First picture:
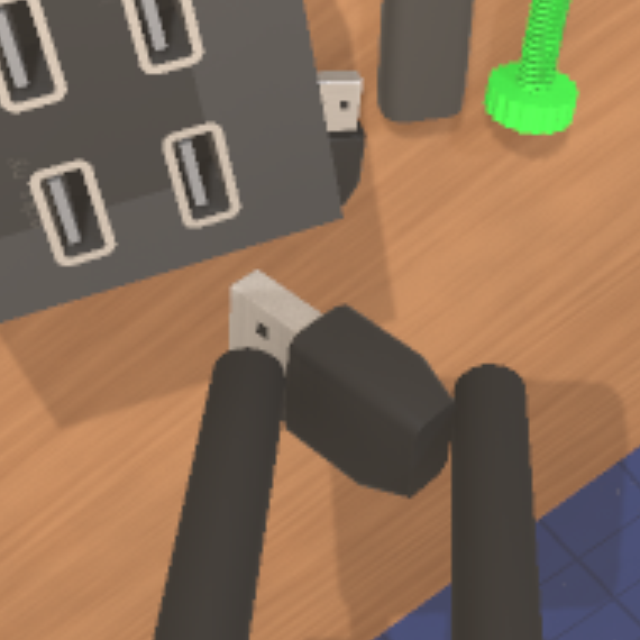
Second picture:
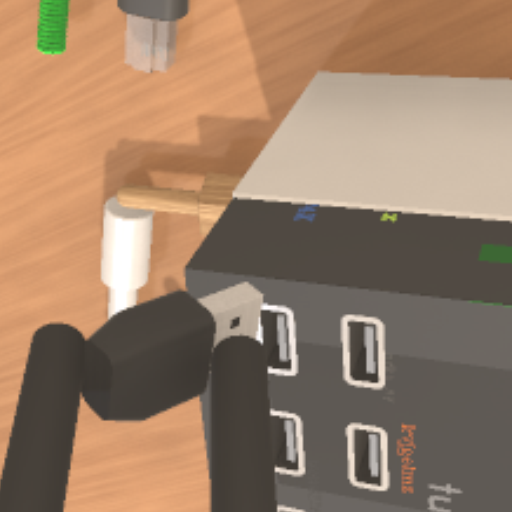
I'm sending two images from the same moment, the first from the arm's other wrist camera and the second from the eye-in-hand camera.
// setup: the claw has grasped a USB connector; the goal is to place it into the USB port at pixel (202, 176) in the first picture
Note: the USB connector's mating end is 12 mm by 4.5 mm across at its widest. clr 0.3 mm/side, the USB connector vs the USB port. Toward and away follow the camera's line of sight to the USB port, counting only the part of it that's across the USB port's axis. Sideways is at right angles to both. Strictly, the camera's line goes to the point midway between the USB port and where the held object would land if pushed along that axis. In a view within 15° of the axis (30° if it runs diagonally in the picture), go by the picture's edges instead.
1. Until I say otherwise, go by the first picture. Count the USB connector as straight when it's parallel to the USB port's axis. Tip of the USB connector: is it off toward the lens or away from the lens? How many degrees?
Toward the lens, 12°
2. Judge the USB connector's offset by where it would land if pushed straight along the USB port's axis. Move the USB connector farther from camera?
No
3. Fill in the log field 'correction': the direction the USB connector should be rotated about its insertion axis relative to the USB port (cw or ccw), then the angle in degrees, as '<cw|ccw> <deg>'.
ccw 11
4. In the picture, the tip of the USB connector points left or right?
left
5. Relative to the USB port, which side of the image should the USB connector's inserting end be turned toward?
Right
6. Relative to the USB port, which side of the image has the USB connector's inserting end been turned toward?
Left
